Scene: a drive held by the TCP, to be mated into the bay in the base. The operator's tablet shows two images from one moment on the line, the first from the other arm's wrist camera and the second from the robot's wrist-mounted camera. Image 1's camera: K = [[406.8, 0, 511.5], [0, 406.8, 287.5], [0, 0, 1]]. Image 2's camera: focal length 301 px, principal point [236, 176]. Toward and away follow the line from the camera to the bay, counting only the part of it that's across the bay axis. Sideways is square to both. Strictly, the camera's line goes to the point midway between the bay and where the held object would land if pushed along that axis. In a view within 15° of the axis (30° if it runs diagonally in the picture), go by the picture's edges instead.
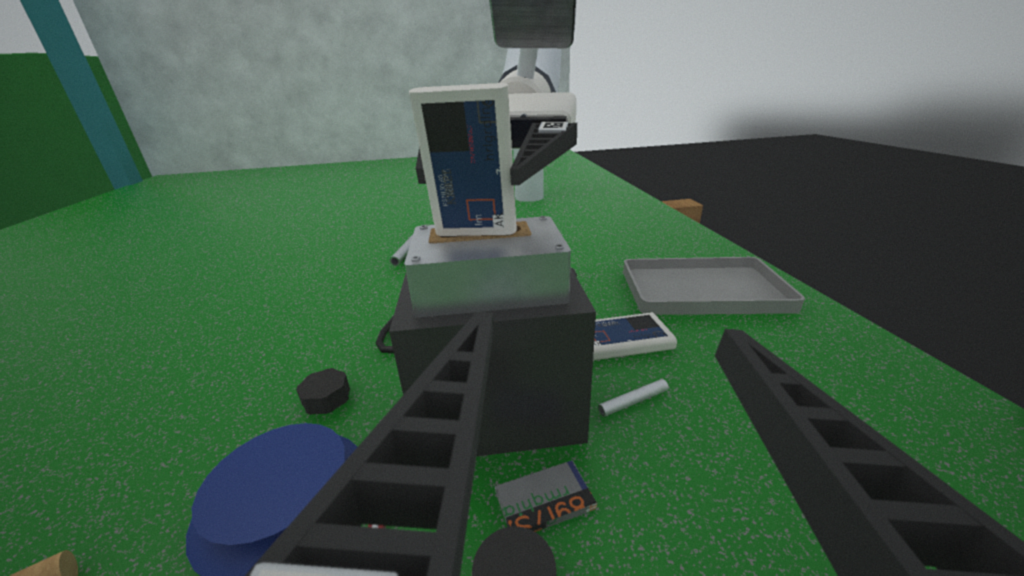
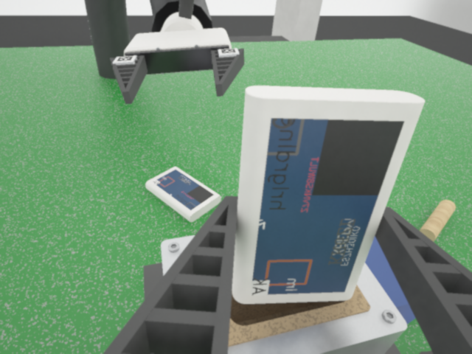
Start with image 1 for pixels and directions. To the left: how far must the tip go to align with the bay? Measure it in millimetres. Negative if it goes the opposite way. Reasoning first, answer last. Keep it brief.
Tip at [476, 230], bay at [479, 230]
Gap along the axis ≈ 1.1 mm
Pushed straight in, it lands at [476, 232]
Its miss has a component of 3.5 px to the left
Scale that way ≈ 1.69 px/mm
Offset = 3.5 / 1.69 = 2.1 mm
So: -2.1
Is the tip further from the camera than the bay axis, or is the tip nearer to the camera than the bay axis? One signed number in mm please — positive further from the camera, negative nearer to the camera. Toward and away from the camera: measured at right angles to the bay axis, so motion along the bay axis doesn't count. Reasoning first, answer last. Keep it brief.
Image 1: tip at [476, 230], bay at [479, 230]
Image 2: tip at [292, 289], bay at [289, 297]
Let g be the gap along the axis, d the offset away from image 1's camera, and s the offset to the right in image 1
s ≈ -2.1 mm
In image 1 it looks 0.3 mm out along the axis: 0.94 g + 0.34 d = 0.3
In image 2 it looks 3.2 mm out along the axis: 0.53 g - 0.67 d - 0.52 s = 3.2
Solving: g = 1.1 mm, d = -2.3 mm
So: -2.3
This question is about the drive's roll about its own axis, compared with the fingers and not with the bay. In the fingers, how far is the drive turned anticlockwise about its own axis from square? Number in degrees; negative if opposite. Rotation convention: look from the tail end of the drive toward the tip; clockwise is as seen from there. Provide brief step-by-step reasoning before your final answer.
Across its tip, its midline runs from [436, 231] to [516, 229]
Square in the fingers, that would run from [437, 229] to [515, 232]
So it's rolled about 7° anticlockwise
So: 7
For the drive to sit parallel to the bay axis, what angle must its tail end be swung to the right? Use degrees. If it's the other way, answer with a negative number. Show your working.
Tip at [476, 230]
50 mm back along its center line: [465, 144]
If it were straight, that would be at [468, 141]
The difference has a component of 3.1 px to the left
At about 1.92 px/mm, that's 3.1 / 1.92 = 1.6 mm
Its tail end leans asin(1.6 / 50) = 2° that way, so its tip points to the right
So: 2
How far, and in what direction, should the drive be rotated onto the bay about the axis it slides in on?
11 degrees counterclockwise
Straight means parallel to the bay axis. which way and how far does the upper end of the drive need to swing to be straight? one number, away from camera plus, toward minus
+8°
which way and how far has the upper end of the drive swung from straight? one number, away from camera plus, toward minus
-8°
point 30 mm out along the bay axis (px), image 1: [475, 180]
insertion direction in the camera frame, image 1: [0.04, 0.88, 0.47]
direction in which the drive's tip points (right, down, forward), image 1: [0.06, 0.81, 0.59]
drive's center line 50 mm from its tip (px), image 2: [316, 180]
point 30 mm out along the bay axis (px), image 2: [304, 248]
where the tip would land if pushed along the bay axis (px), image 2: [291, 290]
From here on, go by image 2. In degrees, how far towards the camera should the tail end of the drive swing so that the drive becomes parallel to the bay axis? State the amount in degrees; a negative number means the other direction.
7
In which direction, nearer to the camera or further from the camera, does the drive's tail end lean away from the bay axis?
further
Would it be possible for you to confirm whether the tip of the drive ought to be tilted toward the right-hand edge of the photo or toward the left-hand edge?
It ought to be tilted toward the left-hand edge.
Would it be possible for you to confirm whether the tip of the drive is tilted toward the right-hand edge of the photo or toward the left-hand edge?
It is tilted toward the right-hand edge.
